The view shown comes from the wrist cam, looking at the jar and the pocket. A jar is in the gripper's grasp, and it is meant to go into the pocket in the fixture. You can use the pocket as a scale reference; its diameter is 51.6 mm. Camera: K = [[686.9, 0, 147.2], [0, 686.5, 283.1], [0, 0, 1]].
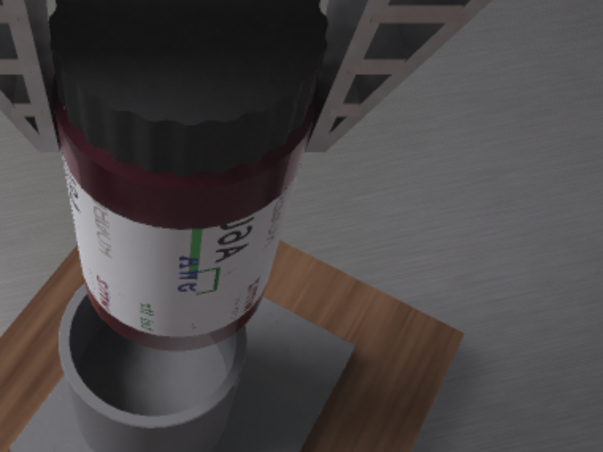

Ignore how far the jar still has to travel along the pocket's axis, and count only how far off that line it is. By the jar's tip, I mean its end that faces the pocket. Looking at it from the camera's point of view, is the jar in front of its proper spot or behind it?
behind
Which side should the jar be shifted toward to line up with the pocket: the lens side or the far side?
the lens side
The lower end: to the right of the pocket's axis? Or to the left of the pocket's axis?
right
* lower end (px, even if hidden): (175, 271)
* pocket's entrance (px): (152, 335)
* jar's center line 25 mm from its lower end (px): (177, 217)
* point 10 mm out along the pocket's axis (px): (153, 321)
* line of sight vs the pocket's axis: 26 degrees
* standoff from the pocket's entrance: 33.6 mm
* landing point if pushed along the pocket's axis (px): (171, 327)
